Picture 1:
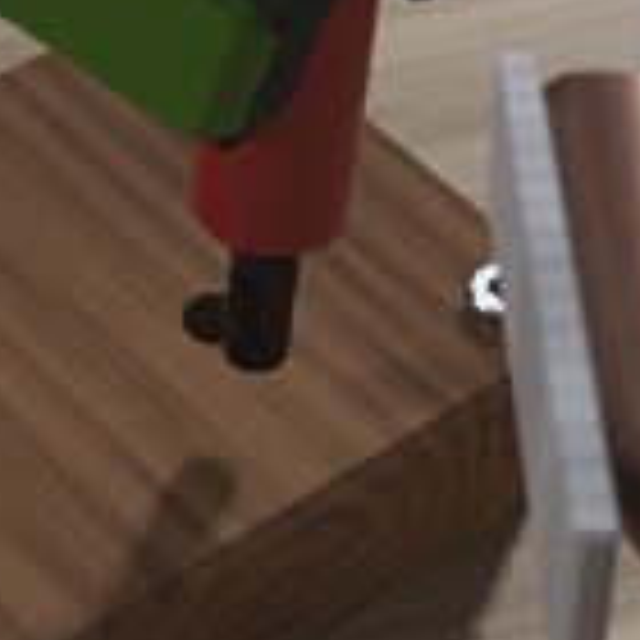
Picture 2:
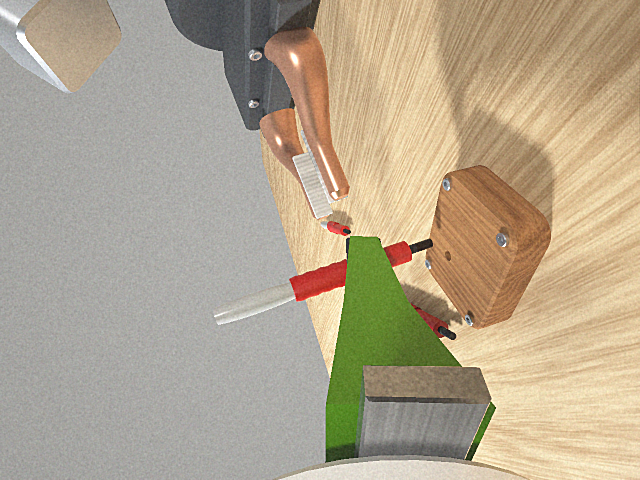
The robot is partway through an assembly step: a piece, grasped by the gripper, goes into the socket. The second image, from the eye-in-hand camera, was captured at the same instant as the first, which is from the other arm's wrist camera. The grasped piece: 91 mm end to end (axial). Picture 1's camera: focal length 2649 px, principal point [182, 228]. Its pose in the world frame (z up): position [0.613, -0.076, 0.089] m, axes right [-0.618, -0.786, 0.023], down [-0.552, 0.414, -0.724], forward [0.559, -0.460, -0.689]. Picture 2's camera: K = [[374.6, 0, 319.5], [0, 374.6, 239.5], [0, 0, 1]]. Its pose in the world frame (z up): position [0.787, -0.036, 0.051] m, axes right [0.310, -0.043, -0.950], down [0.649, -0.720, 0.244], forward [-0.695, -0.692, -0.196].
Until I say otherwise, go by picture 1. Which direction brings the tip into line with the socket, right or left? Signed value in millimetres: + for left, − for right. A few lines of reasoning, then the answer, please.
Tip at [255, 351], socket at [216, 318]
Gap along the axis ≈ 4.4 mm
Pushed straight in, it lands at [251, 403]
Its miss has a component of 39.6 px right
Scale that way ≈ 16.54 px/mm
Offset = 39.6 / 16.54 = 2.4 mm
Answer: +2.4
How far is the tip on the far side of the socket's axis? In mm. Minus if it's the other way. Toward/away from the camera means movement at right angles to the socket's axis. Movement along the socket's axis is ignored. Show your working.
Picture 1: tip at [255, 351], socket at [216, 318]
Picture 2: tip at [430, 242], socket at [447, 255]
Let g be the gap along the axis, d the offset away from picture 1's camera, and s the offset to the right in picture 1
s ≈ 2.4 mm
In picture 1 it looks -1.8 mm out along the axis: 0.7 g + 0.71 d - 0.01 s = -1.8
In picture 2 it looks -7.1 mm across the axis (down is positive): 1.0 d - 0.07 s = -7.1
Solving: g = 4.5 mm, d = -6.9 mm
Answer: -6.9
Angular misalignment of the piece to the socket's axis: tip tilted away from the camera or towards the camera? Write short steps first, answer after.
If it were straight, the piece would be seen about 44° from end-on
It's seen about 47° from end-on
Its tail end leans 47 - 44 = 3° away from the camera, so its tip points towards the camera
Answer: Towards
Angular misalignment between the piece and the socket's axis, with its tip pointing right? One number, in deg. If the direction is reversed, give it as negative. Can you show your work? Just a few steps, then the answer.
Tip at [255, 351]
10 mm back along its center line: [269, 220]
If it were straight, that would be at [262, 227]
The difference has a component of 6.6 px right
At about 17.91 px/mm, that's 6.6 / 17.91 = 0.4 mm
Its tail end leans asin(0.4 / 10) = 2° that way, so its tip points left
Answer: -2
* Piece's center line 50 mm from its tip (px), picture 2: [318, 281]
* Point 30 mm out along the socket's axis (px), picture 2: [381, 274]
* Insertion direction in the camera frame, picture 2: [0.95, -0.24, 0.20]
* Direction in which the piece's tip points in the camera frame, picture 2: [0.94, -0.31, 0.16]
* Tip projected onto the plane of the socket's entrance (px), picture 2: [440, 240]
